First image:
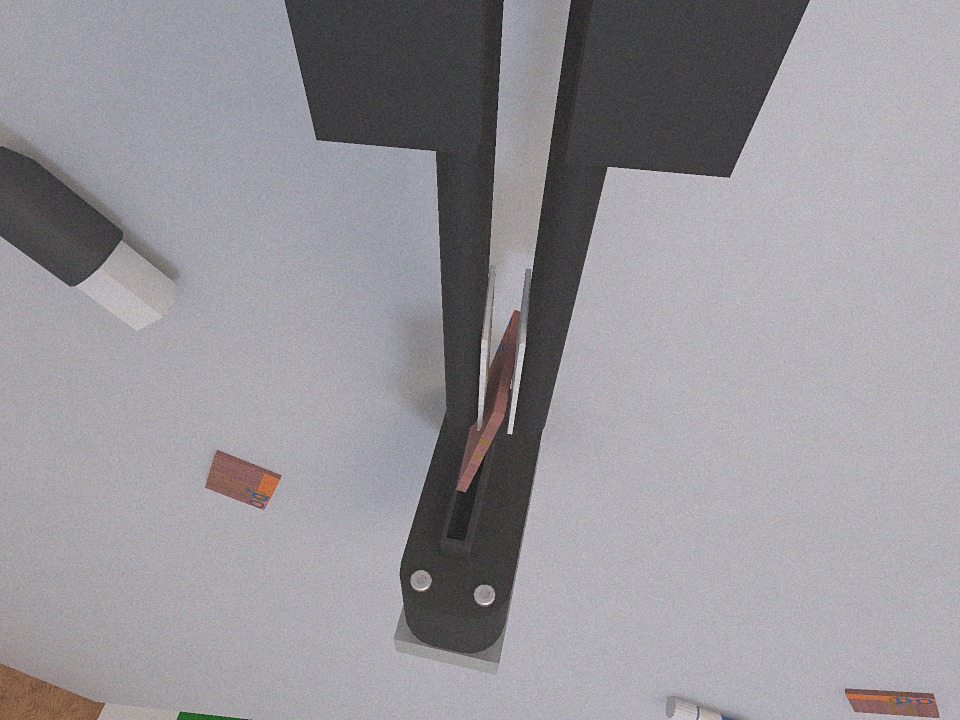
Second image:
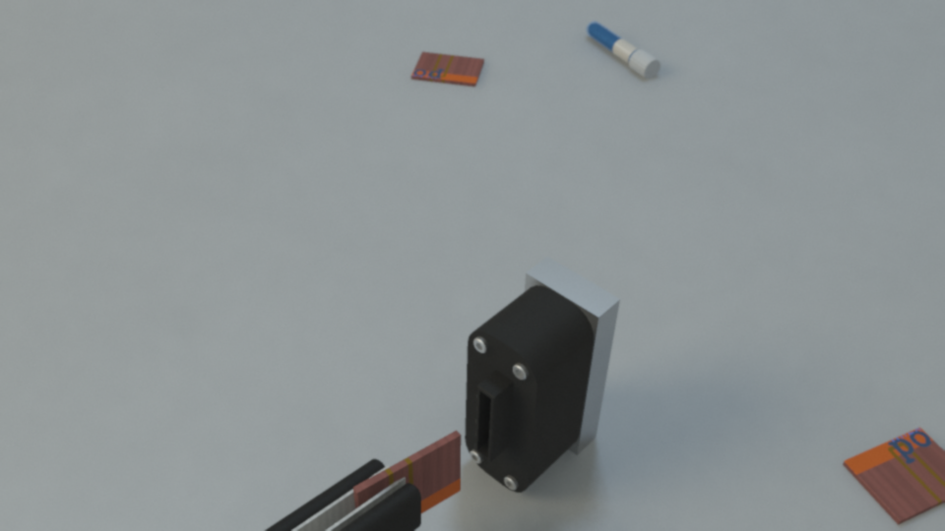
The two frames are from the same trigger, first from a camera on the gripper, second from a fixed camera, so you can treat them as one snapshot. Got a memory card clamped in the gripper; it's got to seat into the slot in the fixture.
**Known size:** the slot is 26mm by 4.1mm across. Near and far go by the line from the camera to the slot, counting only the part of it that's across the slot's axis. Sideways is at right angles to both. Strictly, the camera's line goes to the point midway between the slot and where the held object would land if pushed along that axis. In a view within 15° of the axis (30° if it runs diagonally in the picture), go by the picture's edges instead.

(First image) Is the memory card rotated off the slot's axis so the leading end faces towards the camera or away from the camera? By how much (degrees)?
2.8° away
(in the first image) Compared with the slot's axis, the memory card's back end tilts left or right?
Right
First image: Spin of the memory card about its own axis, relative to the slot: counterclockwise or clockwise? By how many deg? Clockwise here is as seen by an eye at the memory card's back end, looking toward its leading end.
1.8° counterclockwise
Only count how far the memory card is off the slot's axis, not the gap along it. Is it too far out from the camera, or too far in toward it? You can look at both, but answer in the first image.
Too far out from the camera, 5.0 mm.
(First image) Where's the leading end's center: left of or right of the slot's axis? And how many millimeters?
0.2 mm right
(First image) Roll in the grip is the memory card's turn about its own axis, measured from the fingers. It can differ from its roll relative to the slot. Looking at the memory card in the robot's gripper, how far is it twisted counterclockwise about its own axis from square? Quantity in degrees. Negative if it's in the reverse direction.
-5.2
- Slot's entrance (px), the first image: (468, 486)
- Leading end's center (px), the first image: (471, 441)
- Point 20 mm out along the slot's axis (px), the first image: (471, 439)
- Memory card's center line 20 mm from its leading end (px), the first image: (493, 394)
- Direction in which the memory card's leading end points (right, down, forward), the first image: [-0.23, 0.56, 0.80]
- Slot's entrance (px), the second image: (483, 425)
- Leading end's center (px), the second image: (458, 461)
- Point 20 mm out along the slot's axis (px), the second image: (433, 468)
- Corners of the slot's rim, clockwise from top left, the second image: (479, 390), (491, 398), (487, 458), (477, 450)
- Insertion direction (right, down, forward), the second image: [0.67, -0.48, 0.56]
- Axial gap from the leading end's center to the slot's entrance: 10.8 mm
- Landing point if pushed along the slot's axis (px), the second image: (485, 437)
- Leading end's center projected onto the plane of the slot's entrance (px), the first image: (470, 466)
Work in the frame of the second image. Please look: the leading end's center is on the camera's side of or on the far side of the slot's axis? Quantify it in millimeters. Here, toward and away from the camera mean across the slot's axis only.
4.1 mm to the far side
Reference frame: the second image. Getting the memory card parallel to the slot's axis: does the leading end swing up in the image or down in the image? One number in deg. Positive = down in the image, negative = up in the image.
-10.5
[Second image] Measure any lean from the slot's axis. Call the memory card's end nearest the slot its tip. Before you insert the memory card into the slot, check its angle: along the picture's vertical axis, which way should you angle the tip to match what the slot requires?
Up
